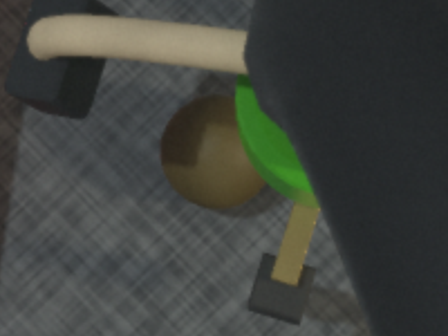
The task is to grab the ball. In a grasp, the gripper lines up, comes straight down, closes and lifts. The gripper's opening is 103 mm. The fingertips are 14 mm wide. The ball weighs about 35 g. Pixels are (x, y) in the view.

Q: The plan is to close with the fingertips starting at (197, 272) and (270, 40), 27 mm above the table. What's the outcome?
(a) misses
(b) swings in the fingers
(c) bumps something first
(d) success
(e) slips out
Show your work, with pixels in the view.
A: Way in: clear.
The fingers overlap it by 21 mm from their tips.
Width at the pads: 47 mm
Once gripped, the pads press on it about 10° from head-on.
Weight: about 35 g
Center of mass: (217, 151), 7 mm horizontally from the middle of where it's gripped
The pads can hold that.
Answer: d
